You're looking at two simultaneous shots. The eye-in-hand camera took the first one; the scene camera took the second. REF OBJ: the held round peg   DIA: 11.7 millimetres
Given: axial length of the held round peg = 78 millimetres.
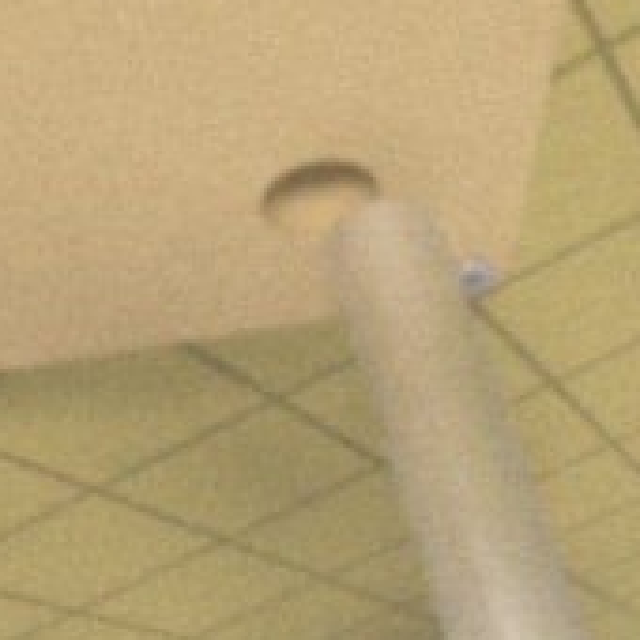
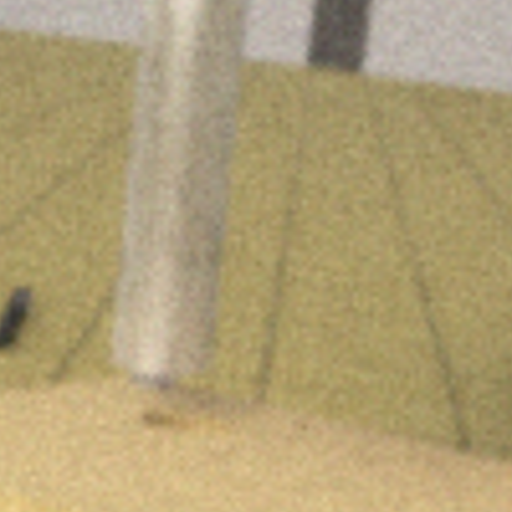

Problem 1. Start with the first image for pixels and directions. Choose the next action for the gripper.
Tilt the held round peg's back end 3° to the far side, pivoting on its tip. Move the held round peg 5 mm left. Then slide it straight in.
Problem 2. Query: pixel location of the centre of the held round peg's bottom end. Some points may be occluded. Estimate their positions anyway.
[383, 241]
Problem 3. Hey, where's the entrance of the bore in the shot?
[321, 201]
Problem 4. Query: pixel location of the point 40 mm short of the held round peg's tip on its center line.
[502, 596]
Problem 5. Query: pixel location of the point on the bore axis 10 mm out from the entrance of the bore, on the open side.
[347, 284]
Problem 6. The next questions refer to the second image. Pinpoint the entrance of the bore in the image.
[191, 424]
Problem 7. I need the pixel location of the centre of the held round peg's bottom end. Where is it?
[161, 363]
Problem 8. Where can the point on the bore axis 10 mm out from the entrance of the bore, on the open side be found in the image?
[201, 339]
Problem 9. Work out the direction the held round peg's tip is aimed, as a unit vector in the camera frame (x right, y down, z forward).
[-0.10, 0.98, 0.16]
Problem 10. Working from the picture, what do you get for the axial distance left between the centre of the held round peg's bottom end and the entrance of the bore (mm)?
6 mm
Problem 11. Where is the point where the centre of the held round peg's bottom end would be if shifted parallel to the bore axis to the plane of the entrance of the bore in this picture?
[154, 416]
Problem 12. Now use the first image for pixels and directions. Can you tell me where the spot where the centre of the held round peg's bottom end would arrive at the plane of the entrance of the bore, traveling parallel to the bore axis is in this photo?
[366, 189]
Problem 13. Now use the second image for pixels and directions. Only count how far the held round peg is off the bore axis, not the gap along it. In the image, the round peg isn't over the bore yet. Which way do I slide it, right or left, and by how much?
Right, 4 mm
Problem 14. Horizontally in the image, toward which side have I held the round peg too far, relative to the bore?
The left.
